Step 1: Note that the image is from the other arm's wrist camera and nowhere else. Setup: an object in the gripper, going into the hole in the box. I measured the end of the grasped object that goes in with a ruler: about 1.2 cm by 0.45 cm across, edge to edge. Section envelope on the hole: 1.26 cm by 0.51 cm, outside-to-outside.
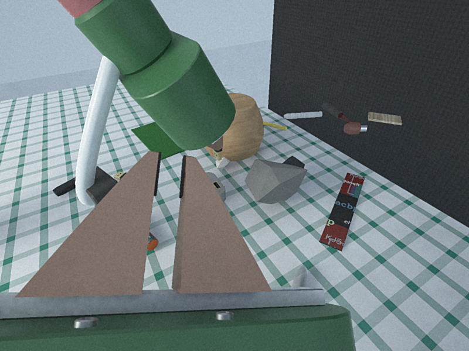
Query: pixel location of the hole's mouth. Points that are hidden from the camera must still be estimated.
(216, 185)

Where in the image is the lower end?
(217, 157)

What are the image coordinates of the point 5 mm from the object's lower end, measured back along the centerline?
(217, 154)

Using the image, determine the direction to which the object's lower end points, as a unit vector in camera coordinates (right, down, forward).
[0.03, 0.78, 0.63]

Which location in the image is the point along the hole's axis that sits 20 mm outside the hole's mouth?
(215, 172)

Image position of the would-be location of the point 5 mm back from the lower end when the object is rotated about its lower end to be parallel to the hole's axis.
(217, 154)

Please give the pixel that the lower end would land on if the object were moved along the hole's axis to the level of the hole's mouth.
(220, 184)

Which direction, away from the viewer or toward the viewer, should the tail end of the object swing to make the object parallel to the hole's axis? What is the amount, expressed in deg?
Hard to tell from this view: probably between 23° toward and 9° away. I'd look again from closer, or from another side.

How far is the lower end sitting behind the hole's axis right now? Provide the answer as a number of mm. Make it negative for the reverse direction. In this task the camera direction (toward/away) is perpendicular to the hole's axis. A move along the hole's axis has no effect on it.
2

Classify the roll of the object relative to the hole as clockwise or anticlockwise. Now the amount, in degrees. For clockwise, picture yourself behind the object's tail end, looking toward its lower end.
Can't tell exactly from this view: somewhere between 19° clockwise and 18° anticlockwise. A closer look or another angle would help.
